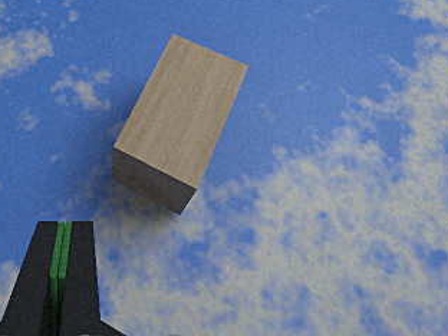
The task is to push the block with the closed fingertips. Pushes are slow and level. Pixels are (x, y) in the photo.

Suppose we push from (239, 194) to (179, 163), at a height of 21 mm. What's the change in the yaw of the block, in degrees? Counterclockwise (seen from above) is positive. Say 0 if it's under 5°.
-21

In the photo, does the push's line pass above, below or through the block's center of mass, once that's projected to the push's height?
Below it

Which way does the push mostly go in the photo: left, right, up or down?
left
